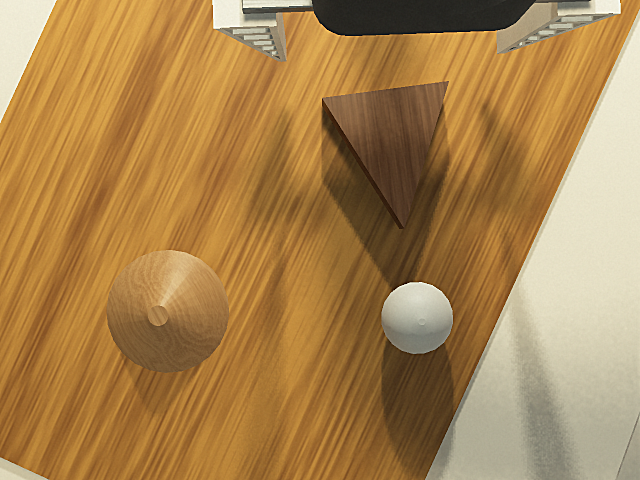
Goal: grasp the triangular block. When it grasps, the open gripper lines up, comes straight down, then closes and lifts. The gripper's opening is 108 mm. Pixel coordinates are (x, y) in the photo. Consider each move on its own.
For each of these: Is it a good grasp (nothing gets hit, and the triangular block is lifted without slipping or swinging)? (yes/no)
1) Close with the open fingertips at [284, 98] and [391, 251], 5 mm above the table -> no
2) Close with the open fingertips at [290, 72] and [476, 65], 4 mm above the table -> no
